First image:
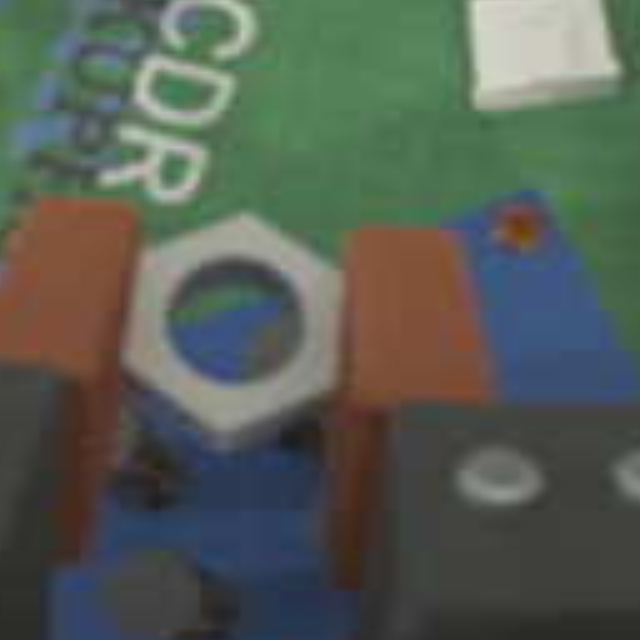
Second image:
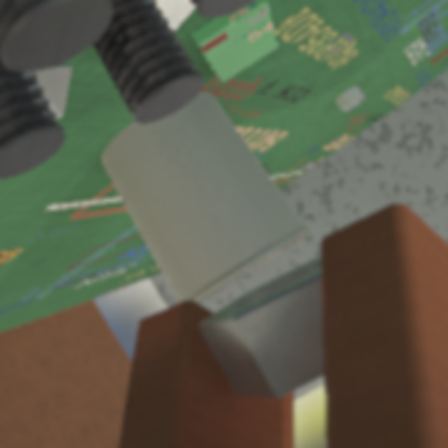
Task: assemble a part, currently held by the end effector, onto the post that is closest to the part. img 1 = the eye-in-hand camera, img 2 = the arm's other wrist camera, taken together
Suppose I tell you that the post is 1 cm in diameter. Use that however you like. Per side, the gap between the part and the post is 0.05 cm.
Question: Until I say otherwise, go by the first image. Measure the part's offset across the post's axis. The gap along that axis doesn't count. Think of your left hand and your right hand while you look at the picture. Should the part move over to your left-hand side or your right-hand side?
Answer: It should move over to the right-hand side.
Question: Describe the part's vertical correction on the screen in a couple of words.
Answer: Move it up
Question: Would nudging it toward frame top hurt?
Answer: No
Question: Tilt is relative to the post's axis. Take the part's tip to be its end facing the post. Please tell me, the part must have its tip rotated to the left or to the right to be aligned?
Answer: To the right.
